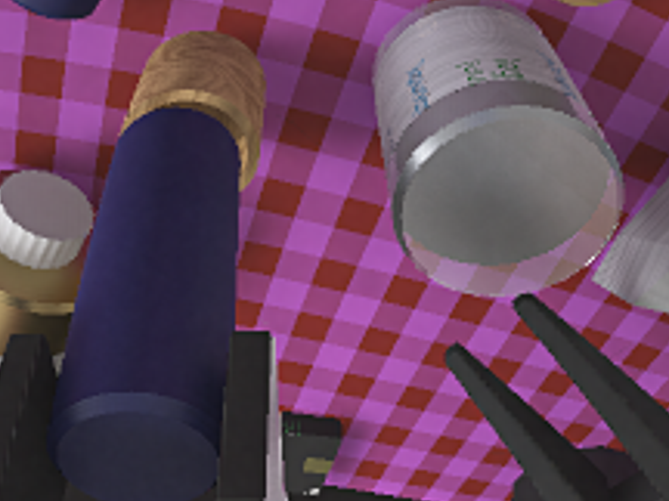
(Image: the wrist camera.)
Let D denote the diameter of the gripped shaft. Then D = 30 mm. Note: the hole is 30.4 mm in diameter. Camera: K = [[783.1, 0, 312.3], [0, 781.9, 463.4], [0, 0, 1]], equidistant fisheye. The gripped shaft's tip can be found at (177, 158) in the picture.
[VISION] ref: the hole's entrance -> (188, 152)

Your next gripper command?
Swing the gripped shaft's rear end 2° left, pivoting on its tip. Shift the gripped shaft 0.23 cm right and 0.63 cm farther from the camera. Then push it straight in.
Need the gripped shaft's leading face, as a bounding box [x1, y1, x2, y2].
[123, 110, 232, 201]
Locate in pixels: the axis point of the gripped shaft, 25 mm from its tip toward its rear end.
(168, 219)
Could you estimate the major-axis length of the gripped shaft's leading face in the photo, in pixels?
109
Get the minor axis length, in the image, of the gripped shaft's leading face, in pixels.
90
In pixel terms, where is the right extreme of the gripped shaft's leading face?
(231, 167)
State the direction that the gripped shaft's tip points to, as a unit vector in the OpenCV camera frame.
[-0.05, -0.81, 0.58]
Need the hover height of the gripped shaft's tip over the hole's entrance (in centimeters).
1.36
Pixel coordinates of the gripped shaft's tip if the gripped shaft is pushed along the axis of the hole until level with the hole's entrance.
(184, 129)
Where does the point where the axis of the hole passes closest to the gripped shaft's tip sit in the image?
(182, 181)
